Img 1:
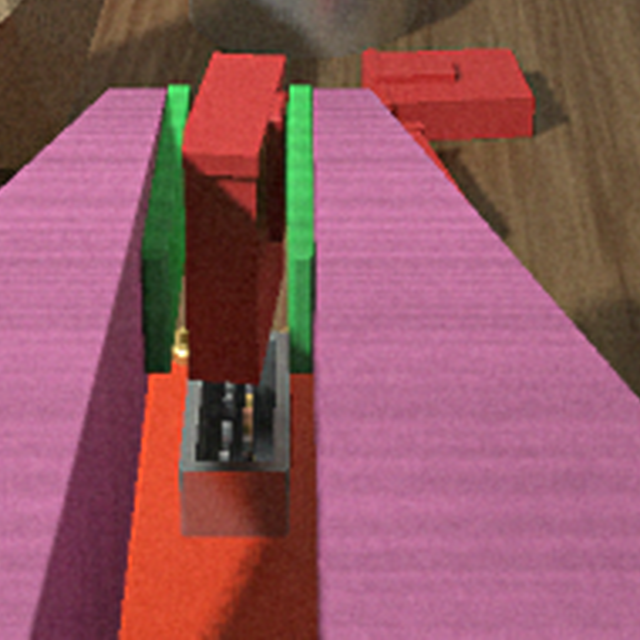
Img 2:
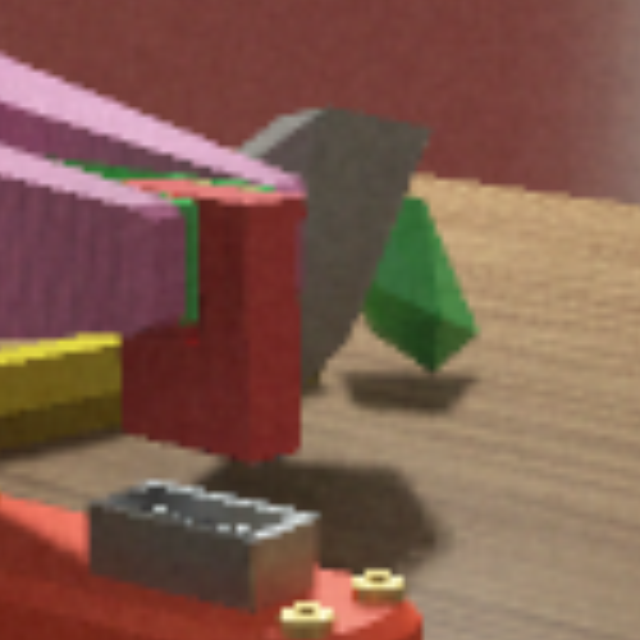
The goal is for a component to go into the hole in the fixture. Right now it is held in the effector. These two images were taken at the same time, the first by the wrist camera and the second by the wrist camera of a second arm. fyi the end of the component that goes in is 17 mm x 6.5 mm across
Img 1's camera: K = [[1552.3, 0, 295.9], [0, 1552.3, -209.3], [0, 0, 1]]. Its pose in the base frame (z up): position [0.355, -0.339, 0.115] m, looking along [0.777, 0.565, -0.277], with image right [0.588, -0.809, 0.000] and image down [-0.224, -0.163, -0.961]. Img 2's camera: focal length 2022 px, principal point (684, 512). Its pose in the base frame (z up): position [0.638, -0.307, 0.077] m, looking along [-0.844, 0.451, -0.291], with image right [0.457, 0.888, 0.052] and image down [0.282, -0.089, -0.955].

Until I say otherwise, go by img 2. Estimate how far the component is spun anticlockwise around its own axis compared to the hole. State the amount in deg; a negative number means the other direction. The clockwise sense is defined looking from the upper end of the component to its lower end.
-7

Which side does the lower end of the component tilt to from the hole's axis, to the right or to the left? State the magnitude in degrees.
right, 1°

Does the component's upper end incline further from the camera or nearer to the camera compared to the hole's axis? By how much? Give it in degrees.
further, 1°

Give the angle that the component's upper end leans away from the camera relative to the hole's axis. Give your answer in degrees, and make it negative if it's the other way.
1

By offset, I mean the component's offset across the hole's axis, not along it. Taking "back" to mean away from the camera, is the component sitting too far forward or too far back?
too far forward

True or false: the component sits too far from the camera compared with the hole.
False

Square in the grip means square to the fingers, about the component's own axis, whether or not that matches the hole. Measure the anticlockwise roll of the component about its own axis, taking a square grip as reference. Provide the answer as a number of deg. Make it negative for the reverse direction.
-7
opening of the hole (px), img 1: (237, 396)
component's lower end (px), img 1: (238, 326)
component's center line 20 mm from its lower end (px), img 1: (234, 139)
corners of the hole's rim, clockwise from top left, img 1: (205, 339), (276, 339), (274, 461), (194, 461)
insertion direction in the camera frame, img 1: [0.00, 0.96, 0.28]
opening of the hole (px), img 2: (201, 509)
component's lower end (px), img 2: (211, 443)
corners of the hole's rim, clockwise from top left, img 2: (103, 502), (154, 485), (299, 516), (251, 535)
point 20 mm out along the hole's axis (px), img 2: (197, 303)
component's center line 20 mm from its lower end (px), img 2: (205, 232)
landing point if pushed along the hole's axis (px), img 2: (212, 512)
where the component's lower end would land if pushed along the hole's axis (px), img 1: (239, 387)

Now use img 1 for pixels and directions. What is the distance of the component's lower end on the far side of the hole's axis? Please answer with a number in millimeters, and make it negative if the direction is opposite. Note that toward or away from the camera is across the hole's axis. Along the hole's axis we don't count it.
1.4

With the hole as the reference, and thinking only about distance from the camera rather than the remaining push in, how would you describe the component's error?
Further from the camera than the target
